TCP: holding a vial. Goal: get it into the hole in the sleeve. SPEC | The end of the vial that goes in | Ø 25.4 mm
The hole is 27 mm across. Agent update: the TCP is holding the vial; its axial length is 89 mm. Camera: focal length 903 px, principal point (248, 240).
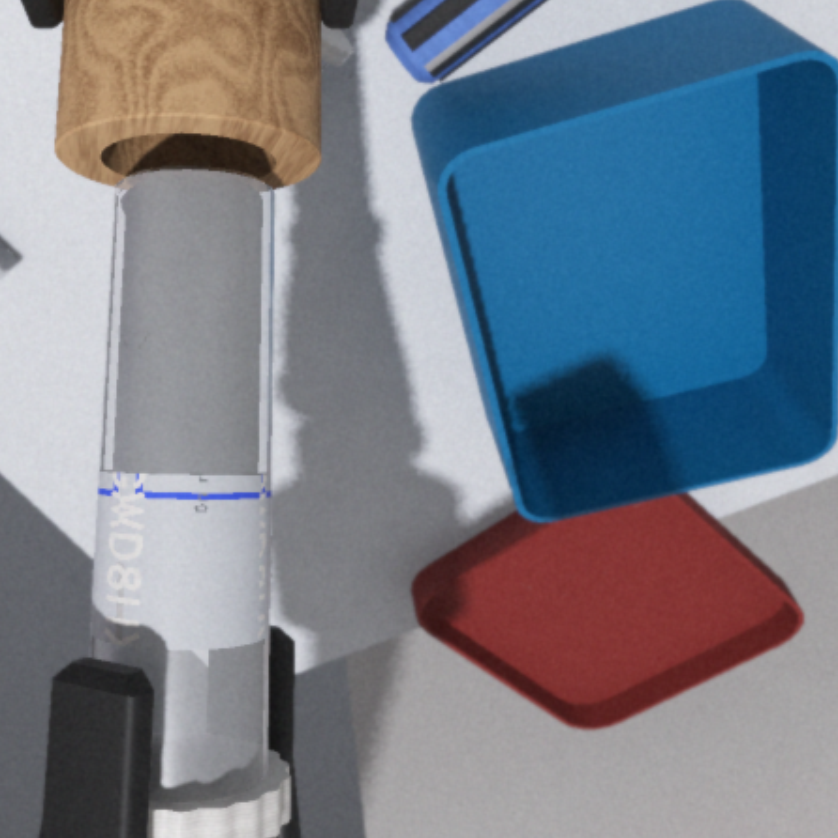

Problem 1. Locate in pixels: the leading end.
(195, 187)

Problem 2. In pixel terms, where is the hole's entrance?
(188, 162)

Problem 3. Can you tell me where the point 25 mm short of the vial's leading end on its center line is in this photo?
(190, 344)

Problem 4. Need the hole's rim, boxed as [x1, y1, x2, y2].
[100, 133, 275, 186]

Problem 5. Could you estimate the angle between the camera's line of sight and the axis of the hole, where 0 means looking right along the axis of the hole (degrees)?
72°

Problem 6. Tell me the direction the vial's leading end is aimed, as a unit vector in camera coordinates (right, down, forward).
[0.02, -0.97, 0.22]

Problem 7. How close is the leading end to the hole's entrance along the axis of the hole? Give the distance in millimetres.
2.5 mm

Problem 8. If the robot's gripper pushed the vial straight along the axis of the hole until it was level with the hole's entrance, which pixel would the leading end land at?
(195, 172)

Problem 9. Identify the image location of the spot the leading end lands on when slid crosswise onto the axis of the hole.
(188, 177)

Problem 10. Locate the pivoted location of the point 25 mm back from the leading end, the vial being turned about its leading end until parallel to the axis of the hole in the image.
(190, 344)

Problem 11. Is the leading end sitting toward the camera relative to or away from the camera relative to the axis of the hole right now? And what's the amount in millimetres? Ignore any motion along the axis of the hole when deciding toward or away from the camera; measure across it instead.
Away, 5.2 mm

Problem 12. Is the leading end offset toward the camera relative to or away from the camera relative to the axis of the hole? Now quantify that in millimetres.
Away, 5.2 mm

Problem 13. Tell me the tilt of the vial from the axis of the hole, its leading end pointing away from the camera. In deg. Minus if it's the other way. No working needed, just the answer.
0
